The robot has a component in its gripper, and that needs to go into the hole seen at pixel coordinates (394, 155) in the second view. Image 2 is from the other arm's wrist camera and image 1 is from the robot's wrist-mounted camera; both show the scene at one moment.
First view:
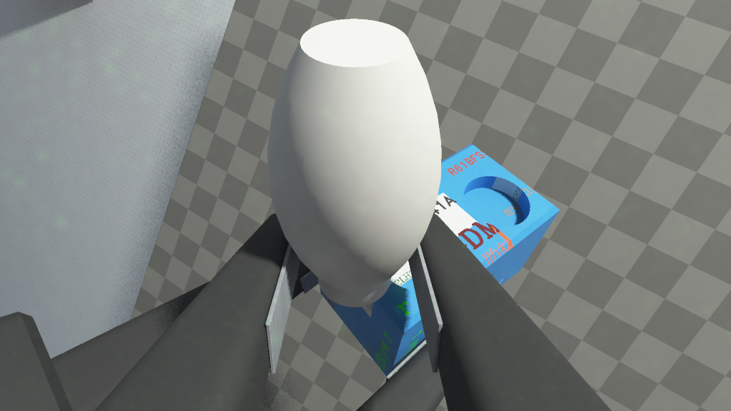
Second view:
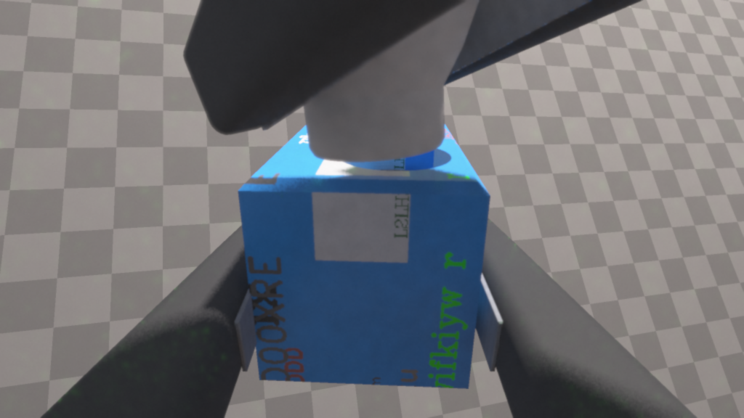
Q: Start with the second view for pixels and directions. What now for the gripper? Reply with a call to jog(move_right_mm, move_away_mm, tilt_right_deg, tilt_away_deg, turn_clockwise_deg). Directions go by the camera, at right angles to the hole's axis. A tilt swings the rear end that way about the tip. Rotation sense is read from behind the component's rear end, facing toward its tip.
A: jog(2.8, 20.8, 5, -2, 0)
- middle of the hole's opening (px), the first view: x=414, y=256
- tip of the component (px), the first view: x=354, y=276
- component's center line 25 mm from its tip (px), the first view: x=354, y=211
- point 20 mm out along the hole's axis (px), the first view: x=426, y=215
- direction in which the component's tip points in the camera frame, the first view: [-0.01, 0.70, 0.71]
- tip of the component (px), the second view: x=377, y=146
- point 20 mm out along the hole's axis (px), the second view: x=396, y=44
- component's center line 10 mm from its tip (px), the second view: x=371, y=74
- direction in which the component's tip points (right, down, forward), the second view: [0.09, 0.94, 0.33]
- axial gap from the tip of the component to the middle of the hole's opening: 6.4 mm
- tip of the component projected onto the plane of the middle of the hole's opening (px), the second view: x=376, y=189
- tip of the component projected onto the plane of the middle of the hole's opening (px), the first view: x=353, y=288
